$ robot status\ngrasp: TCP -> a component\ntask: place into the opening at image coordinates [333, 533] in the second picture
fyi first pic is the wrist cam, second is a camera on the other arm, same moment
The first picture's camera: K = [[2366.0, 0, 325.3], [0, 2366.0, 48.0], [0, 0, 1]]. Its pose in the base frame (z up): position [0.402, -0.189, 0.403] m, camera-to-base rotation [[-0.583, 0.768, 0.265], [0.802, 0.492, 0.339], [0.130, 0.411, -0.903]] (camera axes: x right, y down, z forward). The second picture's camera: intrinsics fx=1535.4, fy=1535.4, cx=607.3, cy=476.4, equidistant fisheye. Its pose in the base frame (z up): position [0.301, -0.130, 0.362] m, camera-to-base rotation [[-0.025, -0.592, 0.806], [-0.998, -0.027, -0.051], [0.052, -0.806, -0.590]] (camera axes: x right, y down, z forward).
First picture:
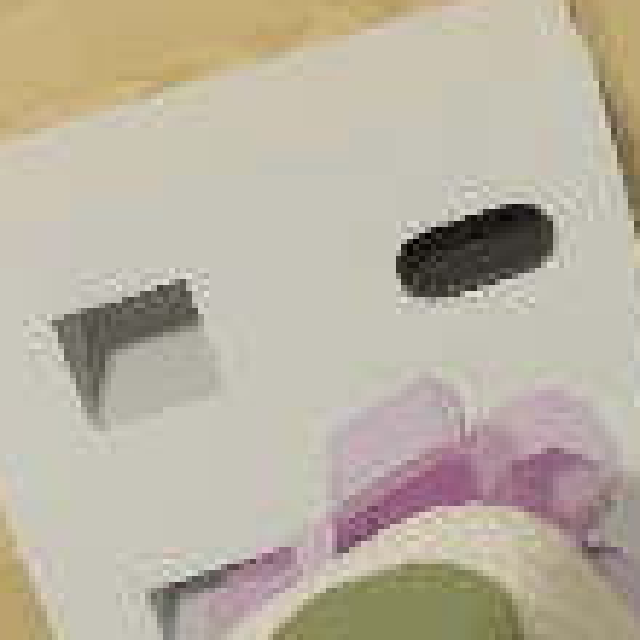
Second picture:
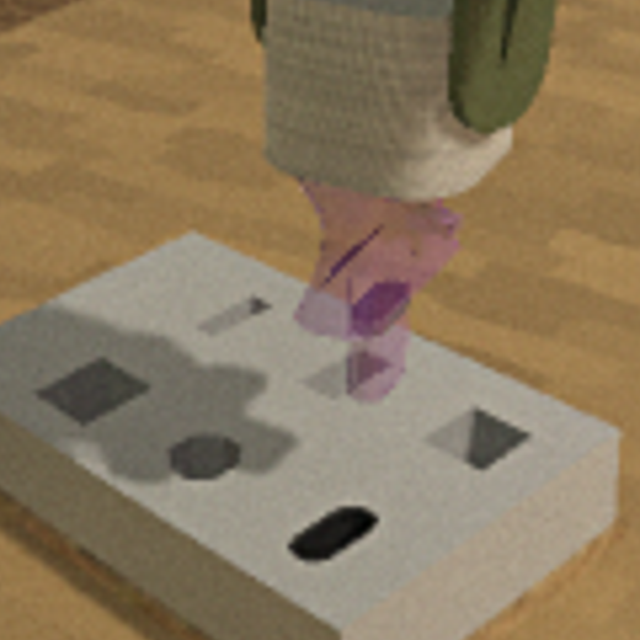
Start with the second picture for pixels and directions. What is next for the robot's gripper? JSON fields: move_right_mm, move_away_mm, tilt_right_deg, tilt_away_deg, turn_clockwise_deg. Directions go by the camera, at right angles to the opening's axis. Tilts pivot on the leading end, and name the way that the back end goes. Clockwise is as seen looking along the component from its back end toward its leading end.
{"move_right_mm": -6.7, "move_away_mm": -8.5, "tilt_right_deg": -4, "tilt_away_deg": 0, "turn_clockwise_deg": 19}

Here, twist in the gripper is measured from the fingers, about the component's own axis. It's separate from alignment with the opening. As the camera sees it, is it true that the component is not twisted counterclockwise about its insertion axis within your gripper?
No

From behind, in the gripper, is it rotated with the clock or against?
against

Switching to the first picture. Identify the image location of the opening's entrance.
(476, 251)

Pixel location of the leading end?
(391, 424)

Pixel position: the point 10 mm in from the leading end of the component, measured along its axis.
(404, 498)

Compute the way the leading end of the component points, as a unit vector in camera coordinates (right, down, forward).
[-0.07, -0.39, 0.92]

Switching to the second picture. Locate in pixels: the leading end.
(376, 382)

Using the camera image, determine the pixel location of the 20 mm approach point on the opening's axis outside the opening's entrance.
(325, 407)

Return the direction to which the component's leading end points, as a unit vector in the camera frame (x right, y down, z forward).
[-0.12, 0.81, 0.57]

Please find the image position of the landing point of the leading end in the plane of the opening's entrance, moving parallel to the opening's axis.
(381, 492)

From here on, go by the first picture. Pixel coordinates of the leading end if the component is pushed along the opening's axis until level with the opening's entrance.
(357, 305)

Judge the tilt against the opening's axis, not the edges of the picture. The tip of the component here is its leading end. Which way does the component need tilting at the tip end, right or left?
Left

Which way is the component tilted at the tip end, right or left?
Right
